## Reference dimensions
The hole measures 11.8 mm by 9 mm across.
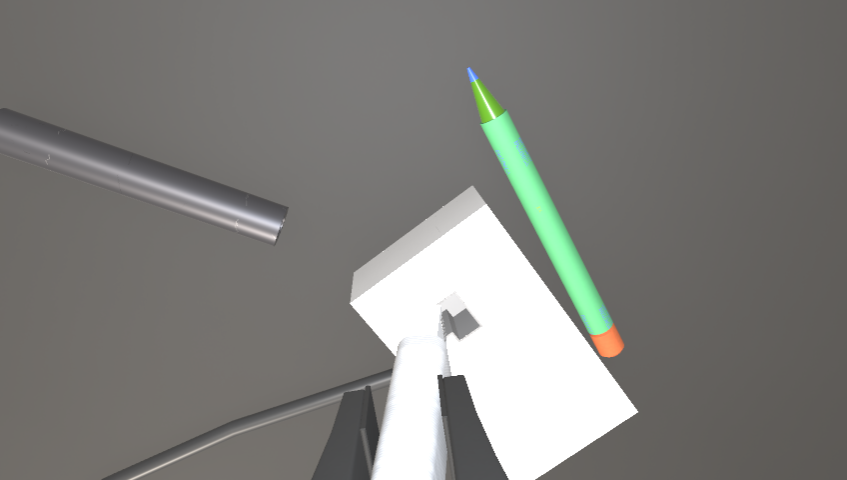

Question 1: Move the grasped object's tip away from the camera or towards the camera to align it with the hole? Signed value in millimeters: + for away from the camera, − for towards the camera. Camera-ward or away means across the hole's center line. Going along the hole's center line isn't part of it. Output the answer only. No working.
+2.5
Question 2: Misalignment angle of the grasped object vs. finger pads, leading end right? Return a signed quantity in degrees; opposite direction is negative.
+9.3
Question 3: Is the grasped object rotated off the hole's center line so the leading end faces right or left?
right
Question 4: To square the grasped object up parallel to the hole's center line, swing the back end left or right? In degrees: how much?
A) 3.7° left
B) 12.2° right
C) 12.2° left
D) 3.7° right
B
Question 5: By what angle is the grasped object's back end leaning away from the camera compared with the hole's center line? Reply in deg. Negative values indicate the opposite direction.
+10.4
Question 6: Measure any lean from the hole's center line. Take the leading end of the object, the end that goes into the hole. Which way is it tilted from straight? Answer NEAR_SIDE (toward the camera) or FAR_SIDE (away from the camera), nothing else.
NEAR_SIDE
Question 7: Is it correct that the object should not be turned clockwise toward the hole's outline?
Yes
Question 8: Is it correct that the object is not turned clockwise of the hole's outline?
No
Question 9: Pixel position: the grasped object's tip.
[431, 323]
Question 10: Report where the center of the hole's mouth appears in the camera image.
[457, 317]
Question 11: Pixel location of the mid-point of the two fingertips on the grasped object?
[410, 416]
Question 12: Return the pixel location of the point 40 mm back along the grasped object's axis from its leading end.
[414, 448]
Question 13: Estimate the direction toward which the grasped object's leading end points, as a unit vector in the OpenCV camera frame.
[0.09, -0.49, 0.86]
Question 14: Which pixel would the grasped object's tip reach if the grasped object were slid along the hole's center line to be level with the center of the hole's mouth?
[429, 315]
